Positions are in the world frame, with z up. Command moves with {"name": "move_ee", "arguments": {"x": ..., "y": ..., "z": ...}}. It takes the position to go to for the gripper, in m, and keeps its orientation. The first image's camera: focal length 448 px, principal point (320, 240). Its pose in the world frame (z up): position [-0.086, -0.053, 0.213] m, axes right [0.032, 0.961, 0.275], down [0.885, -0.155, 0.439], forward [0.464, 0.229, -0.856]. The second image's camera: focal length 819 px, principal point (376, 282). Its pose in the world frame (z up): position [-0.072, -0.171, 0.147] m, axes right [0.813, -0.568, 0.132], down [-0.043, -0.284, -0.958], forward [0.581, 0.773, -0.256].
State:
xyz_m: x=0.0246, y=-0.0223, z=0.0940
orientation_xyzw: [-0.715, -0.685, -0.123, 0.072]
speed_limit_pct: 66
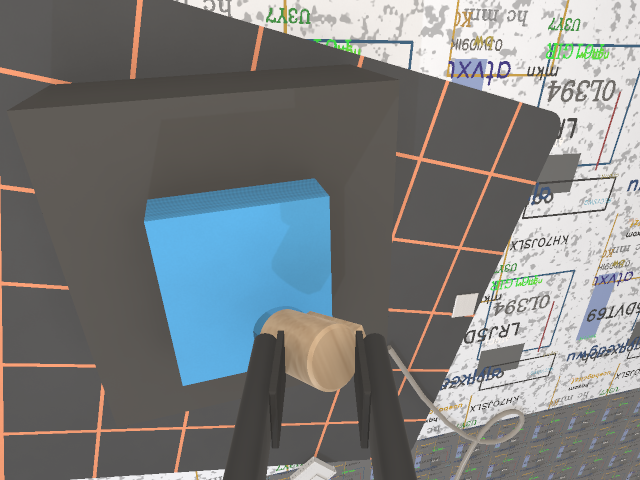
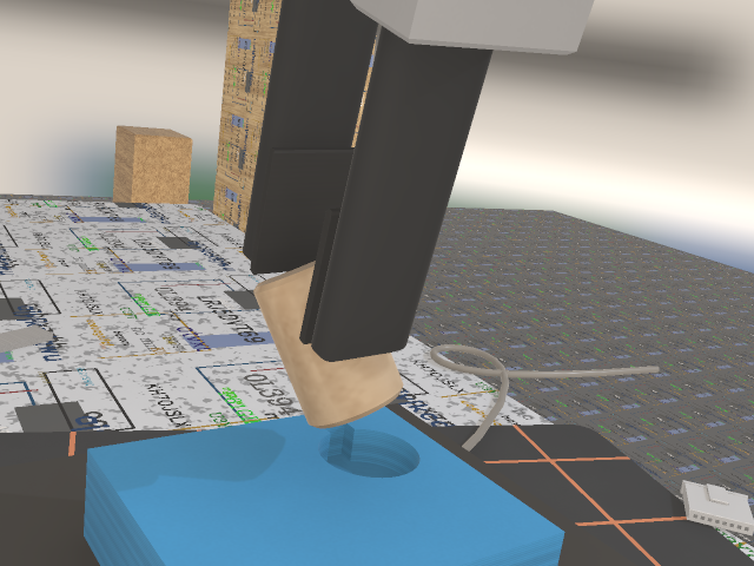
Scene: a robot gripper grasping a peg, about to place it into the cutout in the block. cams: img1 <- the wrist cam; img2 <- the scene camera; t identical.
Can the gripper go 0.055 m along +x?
{"name": "move_ee", "arguments": {"x": 0.0796, "y": -0.0223, "z": 0.0940}}

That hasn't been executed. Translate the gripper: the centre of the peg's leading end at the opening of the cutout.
{"name": "move_ee", "arguments": {"x": 0.0310, "y": -0.0208, "z": 0.0808}}
